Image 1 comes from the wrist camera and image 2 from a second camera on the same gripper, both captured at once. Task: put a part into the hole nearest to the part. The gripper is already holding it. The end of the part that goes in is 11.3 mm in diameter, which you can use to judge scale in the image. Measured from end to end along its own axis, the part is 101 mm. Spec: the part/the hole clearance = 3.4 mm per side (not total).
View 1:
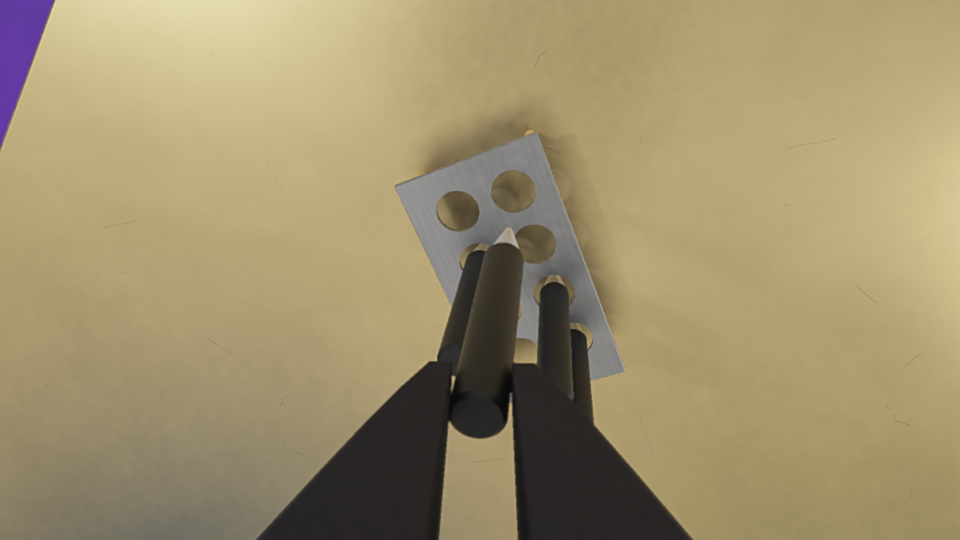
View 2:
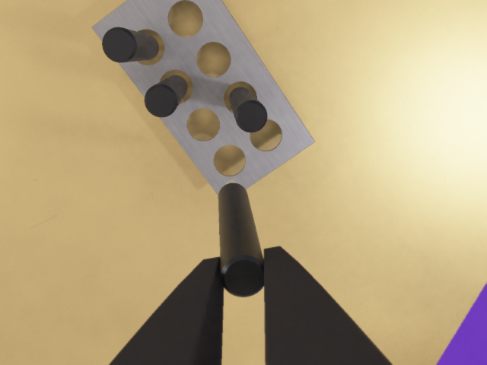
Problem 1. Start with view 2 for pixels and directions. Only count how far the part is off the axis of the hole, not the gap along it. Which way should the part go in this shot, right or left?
It should go right.
